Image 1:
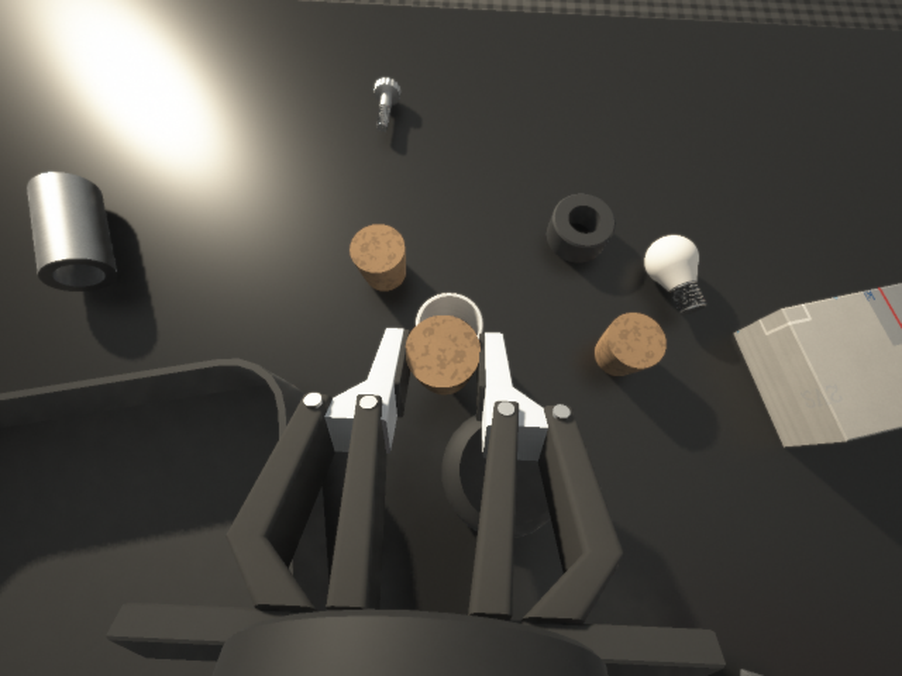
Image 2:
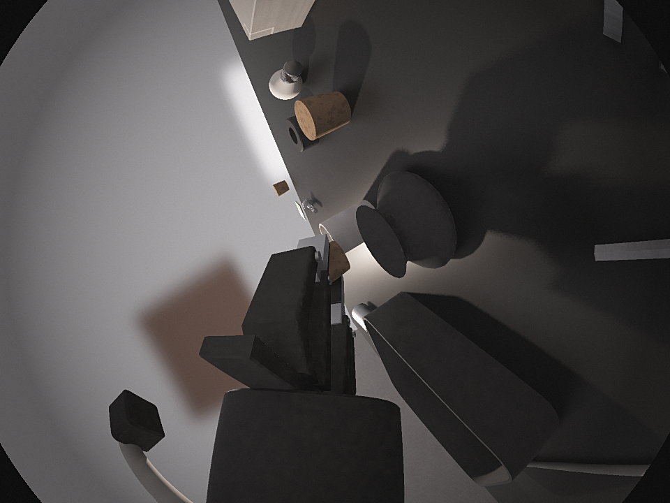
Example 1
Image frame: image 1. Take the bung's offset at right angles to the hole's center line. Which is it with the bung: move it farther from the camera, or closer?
Move it farther from the camera, 17.4 mm.
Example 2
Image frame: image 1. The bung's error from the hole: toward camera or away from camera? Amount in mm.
Toward camera, 17.4 mm.
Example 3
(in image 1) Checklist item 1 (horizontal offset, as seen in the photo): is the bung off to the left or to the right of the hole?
Left
